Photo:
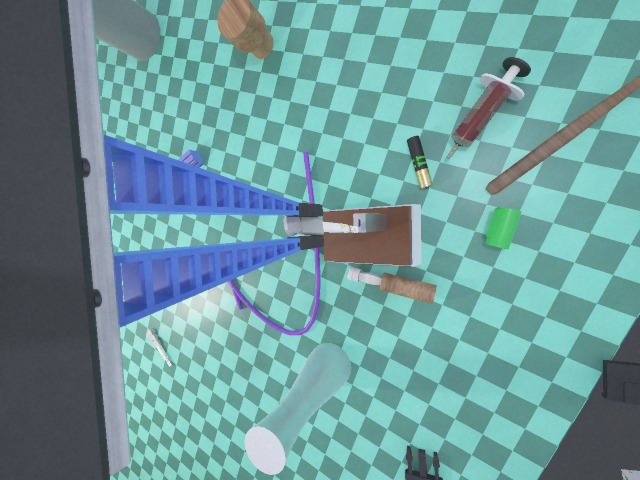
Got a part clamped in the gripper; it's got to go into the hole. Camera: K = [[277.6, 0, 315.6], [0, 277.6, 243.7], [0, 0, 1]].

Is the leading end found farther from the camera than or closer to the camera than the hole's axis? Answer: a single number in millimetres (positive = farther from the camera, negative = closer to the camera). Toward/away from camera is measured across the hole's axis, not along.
+1

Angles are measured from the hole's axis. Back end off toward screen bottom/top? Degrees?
Toward screen top, 5°

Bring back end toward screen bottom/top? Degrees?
Toward screen bottom, 5°

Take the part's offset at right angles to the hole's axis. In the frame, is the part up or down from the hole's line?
It's down from the line in the frame.

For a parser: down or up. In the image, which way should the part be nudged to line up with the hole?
up

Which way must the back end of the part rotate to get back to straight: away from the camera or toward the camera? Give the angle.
Toward the camera, 18°

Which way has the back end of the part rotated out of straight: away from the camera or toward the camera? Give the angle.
Away from the camera, 18°

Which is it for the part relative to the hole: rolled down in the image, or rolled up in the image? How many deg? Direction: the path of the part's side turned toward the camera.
Hard to tell from this view: somewhere between 38° up and 2° up. I'd look again from closer, or from another side.

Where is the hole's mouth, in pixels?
(359, 223)

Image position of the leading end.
(357, 229)

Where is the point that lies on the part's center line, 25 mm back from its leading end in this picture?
(331, 227)

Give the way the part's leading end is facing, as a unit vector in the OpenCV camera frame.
[0.80, 0.02, 0.60]

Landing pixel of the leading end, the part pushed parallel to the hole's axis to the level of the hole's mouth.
(358, 229)

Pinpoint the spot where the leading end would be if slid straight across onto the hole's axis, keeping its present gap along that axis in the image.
(358, 223)
